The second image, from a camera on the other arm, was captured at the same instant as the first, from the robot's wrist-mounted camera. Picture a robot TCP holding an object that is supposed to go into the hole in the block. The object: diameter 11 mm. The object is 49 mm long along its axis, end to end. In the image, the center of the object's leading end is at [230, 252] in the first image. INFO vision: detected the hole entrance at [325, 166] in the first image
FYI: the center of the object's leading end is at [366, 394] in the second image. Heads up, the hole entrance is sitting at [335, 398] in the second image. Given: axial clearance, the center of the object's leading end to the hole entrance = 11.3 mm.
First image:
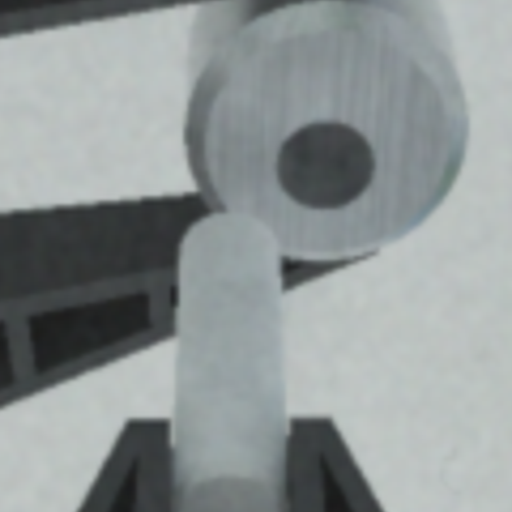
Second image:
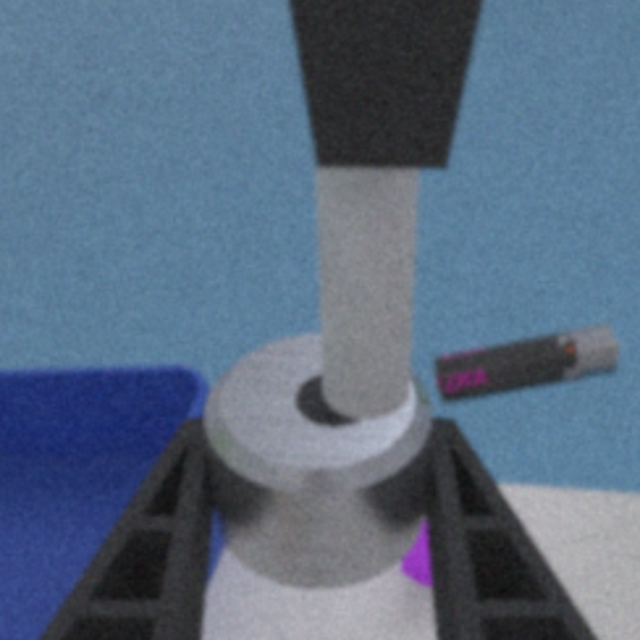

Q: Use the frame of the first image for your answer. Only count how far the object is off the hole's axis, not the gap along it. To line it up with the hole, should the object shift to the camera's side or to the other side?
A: the camera's side
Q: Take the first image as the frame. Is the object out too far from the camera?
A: Yes
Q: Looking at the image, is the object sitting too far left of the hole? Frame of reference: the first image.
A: Yes
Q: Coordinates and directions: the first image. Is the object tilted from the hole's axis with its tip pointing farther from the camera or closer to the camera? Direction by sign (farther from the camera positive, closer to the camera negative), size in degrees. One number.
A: 1
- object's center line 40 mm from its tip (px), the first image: [229, 461]
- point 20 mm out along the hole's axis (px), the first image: [333, 254]
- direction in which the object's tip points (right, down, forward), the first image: [0.01, -0.60, 0.80]
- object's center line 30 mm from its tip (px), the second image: [366, 194]
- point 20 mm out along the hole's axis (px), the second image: [334, 286]
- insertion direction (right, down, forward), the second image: [0.02, 0.68, 0.73]
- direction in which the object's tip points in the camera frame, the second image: [0.02, 0.68, 0.74]
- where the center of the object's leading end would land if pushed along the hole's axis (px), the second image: [365, 455]
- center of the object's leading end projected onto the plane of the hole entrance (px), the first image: [229, 203]
